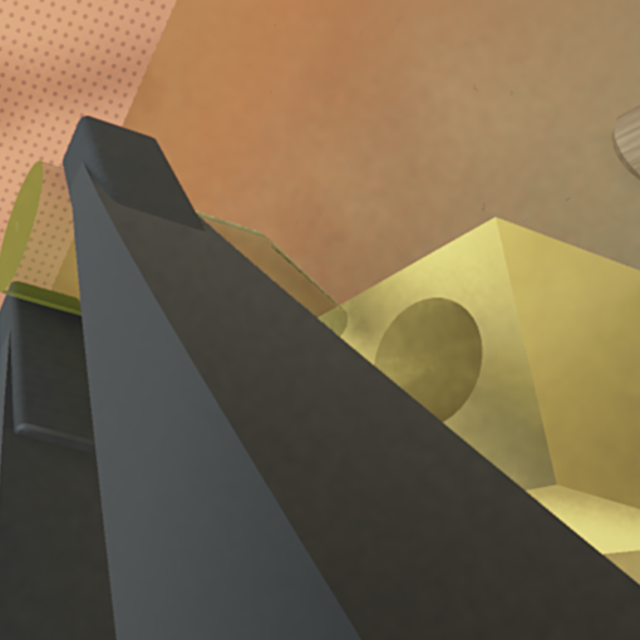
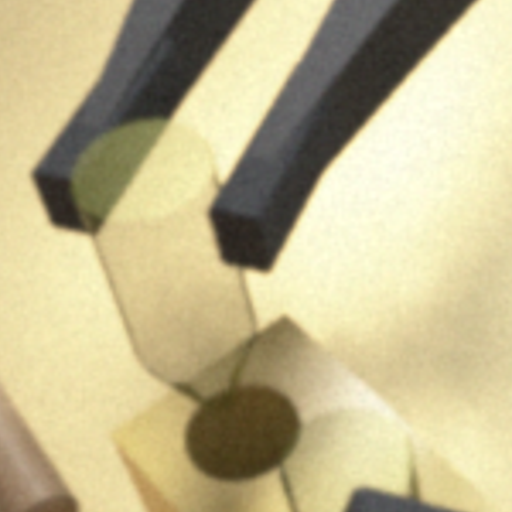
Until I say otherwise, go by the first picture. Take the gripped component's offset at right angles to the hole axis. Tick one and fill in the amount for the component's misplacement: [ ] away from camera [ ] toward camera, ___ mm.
Away from camera, 4.4 mm

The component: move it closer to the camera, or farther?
Closer

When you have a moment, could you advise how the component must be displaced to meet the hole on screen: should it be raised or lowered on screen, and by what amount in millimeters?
Lowered, 2.1 mm
